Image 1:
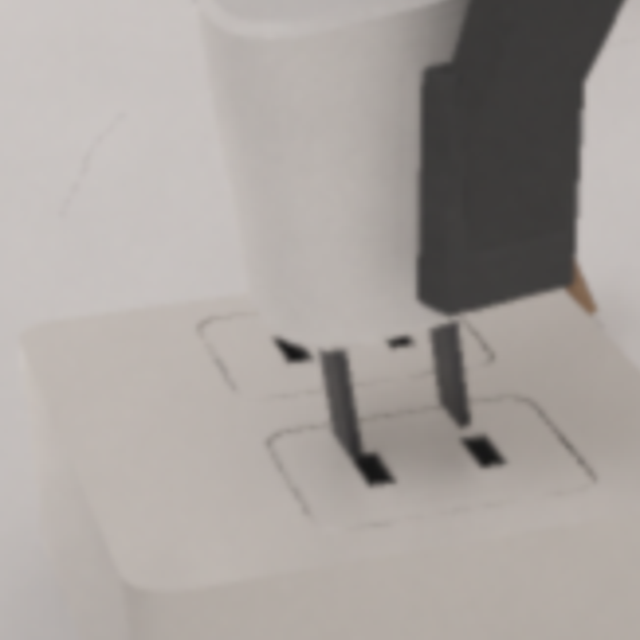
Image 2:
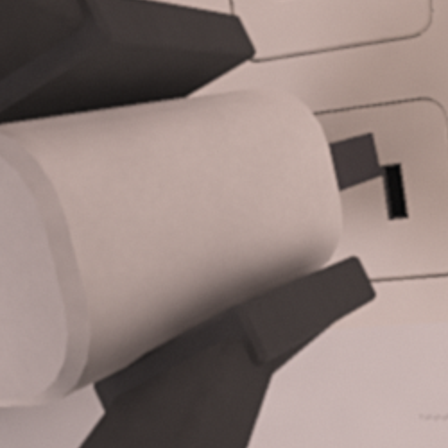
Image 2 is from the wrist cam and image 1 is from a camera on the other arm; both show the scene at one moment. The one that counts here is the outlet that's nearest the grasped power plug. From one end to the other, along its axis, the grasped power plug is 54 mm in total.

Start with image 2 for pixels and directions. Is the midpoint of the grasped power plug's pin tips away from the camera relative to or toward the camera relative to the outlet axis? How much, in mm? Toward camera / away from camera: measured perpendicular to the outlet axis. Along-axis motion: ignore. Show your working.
Image 2: tip at (337, 160), outlet at (354, 196)
Image 1: tip at (402, 432), outlet at (428, 460)
Let g be the gap along the axis, d the offset away from image 2's camera, and s the offset downward in image 2
s ≈ -5.5 mm
In image 2 it looks 0.8 mm out along the axis: 0.49 g + 0.87 d + 0.04 s = 0.8
In image 1 it looks 3.2 mm out along the axis: 0.89 g - 0.18 d - 0.41 s = 3.2
Solving: g = 1.2 mm, d = 0.5 mm
So: Away, 0.5 mm

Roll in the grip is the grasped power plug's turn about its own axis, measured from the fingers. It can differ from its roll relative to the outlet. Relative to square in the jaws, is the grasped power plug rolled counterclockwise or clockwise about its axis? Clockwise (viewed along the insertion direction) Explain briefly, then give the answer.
Across its tip, its midline runs from (332, 139) to (342, 182)
Square in the fingers, that would run from (327, 141) to (347, 180)
So it's rolled about 18° clockwise
So: Clockwise

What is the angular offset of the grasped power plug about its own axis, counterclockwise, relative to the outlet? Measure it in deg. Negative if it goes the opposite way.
3

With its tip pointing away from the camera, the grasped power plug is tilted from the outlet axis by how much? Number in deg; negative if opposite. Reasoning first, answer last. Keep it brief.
Tip at (337, 160)
30 mm back along its center line: (174, 210)
If it were straight, that would be at (198, 190)
The difference has a component of 29.3 px away from the camera
At about 7.79 px/mm, that's 29.3 / 7.79 = 3.8 mm
Its rear end leans asin(3.8 / 30) = 7° that way, so its tip points toward the camera
So: -7
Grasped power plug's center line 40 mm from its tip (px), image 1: (352, 99)
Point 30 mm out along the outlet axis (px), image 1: (420, 202)
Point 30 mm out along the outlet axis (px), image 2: (222, 237)
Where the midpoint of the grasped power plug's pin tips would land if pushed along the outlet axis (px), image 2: (341, 159)
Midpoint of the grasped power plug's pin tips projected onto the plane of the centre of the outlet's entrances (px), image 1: (403, 441)

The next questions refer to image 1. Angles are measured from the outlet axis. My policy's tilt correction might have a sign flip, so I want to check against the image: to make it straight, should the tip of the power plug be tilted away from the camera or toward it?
The tip should be tilted toward the camera.

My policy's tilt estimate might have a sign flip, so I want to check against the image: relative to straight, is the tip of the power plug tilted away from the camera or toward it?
The tip is tilted away from the camera.

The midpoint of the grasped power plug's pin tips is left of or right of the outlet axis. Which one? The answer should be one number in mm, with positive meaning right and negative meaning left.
-2.7
